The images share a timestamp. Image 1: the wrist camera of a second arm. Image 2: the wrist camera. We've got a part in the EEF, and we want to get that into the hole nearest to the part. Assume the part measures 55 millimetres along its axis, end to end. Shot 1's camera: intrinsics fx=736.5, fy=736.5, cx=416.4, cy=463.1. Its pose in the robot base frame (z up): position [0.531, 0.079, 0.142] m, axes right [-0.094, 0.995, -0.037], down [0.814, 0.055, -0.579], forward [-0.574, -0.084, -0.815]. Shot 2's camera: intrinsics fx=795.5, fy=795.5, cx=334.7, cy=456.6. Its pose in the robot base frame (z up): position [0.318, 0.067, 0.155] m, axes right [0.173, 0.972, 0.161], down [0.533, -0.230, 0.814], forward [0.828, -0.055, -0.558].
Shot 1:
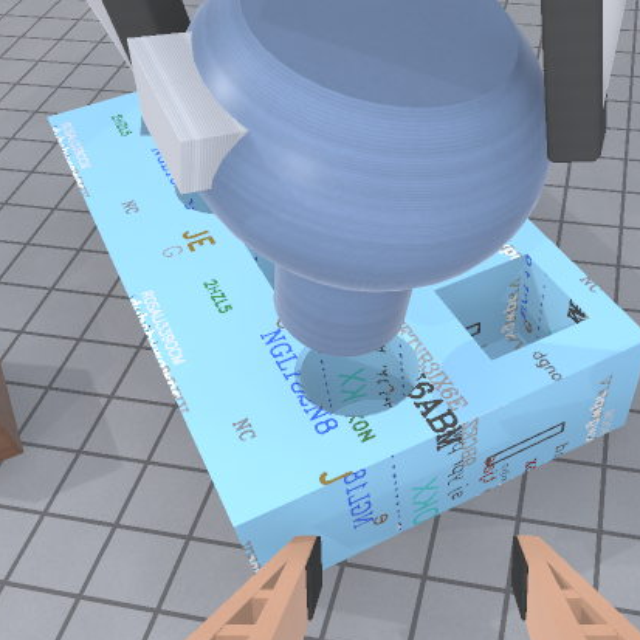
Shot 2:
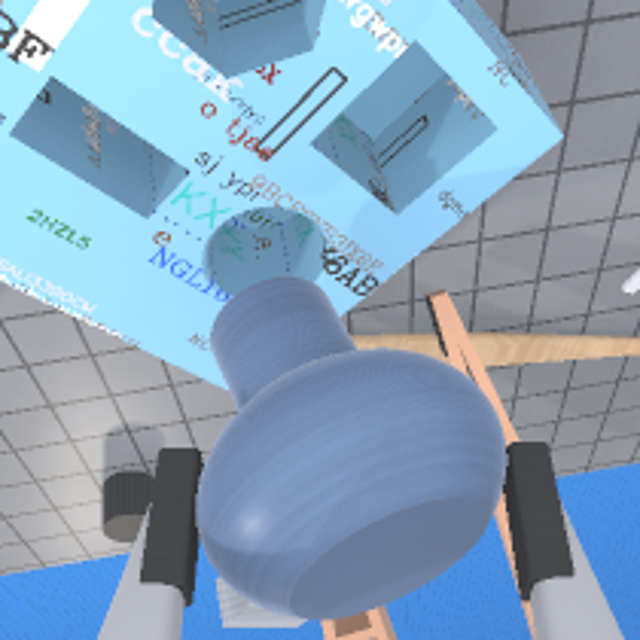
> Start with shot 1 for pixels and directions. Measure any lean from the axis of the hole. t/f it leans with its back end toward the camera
true
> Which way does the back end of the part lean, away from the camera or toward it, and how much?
Toward the camera, 8 degrees.
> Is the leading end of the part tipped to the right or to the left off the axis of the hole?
Left
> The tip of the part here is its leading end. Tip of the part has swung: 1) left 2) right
1
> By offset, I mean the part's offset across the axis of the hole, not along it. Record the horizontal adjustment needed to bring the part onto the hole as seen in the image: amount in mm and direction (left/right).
2 mm right
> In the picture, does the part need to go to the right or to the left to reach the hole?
It needs to go to the right.
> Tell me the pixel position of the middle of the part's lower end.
[340, 306]
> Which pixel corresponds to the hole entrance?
[359, 366]
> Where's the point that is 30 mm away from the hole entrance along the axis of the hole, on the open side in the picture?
[341, 248]
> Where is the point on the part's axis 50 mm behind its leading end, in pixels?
[378, 52]
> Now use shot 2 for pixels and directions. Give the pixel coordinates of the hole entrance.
[268, 261]
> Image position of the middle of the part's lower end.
[269, 323]
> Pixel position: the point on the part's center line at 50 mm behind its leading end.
[378, 537]
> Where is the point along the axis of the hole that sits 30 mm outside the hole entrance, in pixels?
[287, 371]
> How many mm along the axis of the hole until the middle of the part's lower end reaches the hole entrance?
17 mm
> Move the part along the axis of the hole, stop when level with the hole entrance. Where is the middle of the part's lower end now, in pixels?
[259, 264]
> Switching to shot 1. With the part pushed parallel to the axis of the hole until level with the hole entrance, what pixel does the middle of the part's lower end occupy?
[349, 367]
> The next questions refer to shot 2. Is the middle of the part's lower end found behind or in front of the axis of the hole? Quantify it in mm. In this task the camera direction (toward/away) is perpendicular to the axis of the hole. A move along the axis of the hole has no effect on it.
Behind, 1 mm
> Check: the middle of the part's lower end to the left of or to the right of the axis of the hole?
Left
